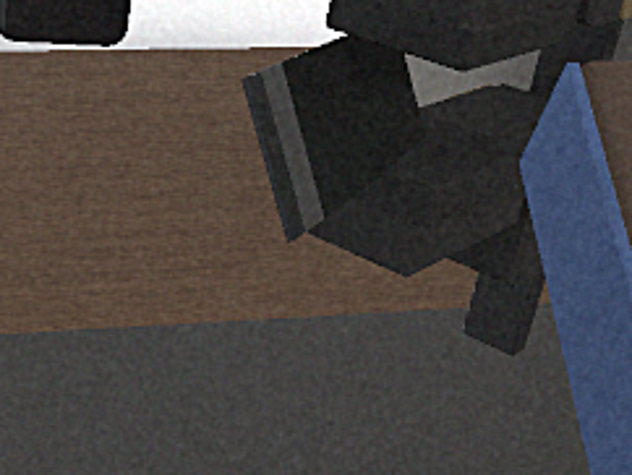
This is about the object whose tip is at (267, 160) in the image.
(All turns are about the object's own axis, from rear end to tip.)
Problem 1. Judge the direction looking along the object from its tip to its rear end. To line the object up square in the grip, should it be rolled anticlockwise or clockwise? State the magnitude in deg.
clockwise, 29°
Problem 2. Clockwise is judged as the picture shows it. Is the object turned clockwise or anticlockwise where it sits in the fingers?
anticlockwise
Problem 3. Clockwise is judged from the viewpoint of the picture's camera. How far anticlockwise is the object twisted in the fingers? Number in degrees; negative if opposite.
29
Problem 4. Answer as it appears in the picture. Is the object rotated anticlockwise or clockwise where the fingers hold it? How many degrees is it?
anticlockwise, 29°
